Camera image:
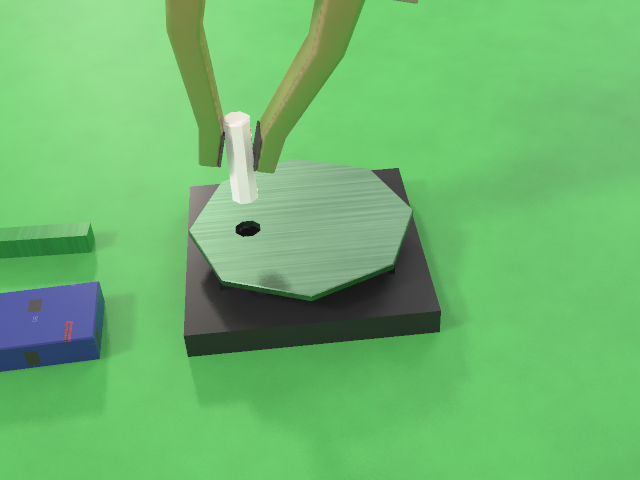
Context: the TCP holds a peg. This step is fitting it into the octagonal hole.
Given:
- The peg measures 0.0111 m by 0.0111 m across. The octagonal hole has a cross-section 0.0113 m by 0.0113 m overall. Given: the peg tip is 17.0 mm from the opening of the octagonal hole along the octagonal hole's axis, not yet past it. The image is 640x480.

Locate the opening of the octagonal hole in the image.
[247, 228]

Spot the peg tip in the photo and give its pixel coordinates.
[245, 197]

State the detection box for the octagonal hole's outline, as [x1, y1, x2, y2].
[235, 220, 260, 236]

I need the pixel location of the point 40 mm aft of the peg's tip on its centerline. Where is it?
[235, 118]

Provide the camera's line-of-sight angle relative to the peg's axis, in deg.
54.4 degrees

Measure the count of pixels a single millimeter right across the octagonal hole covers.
2.2

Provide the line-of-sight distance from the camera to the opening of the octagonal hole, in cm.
39.2 cm

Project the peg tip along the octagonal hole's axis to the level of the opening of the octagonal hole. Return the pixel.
[249, 227]

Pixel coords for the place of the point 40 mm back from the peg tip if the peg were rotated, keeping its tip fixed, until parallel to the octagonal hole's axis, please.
[235, 118]

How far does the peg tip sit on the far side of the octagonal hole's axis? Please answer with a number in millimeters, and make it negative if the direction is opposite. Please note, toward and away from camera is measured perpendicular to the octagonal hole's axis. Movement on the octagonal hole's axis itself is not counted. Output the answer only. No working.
+0.5

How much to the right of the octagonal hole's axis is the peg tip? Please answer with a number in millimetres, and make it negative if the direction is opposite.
+0.6

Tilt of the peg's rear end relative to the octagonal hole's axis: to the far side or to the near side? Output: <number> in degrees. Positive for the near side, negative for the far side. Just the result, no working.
0.0
